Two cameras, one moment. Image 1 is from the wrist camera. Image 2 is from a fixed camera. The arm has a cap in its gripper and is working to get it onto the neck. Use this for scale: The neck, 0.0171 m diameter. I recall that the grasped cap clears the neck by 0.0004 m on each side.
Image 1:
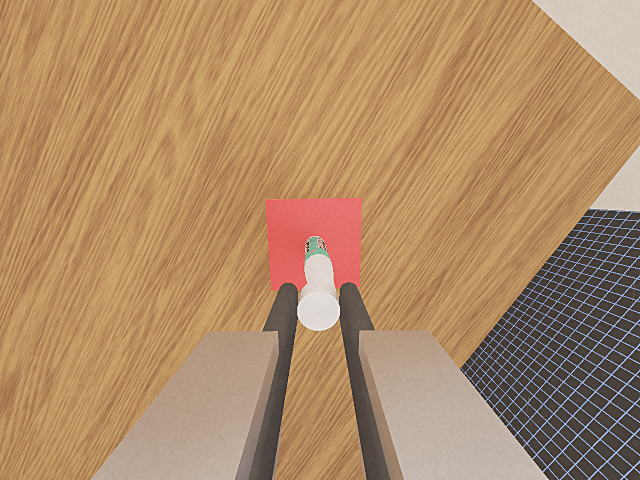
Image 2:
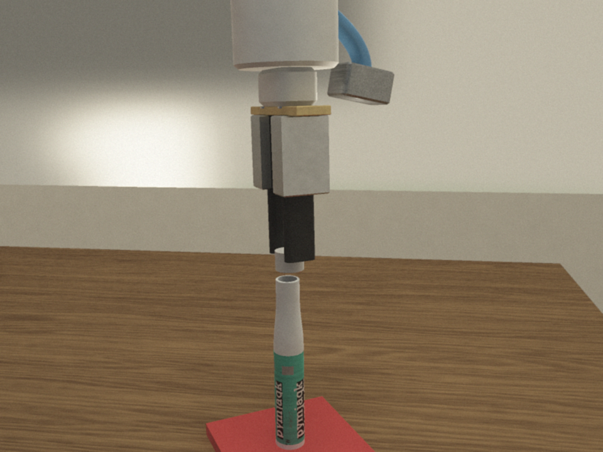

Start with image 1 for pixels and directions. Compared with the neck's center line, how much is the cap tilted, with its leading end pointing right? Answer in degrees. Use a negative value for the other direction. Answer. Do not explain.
3

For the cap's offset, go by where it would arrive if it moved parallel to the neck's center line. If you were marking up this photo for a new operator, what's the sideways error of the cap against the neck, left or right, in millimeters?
Left, 2 mm

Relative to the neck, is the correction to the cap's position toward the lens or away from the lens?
Away from the lens

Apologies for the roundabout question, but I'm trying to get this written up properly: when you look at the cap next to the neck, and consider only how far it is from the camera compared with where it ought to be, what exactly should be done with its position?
Move it farther from the camera
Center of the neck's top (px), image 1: [322, 298]
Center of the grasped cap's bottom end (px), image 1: [318, 298]
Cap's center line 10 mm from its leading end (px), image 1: [318, 307]
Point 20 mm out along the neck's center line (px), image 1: [325, 316]
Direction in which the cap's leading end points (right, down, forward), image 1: [-0.01, -0.20, 0.98]
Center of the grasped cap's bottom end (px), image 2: [289, 269]
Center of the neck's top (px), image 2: [287, 278]
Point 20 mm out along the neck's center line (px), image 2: [287, 252]
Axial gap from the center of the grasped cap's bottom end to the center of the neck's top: 6 mm
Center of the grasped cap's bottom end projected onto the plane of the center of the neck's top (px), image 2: [289, 277]
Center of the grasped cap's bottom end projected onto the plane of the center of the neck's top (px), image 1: [318, 293]
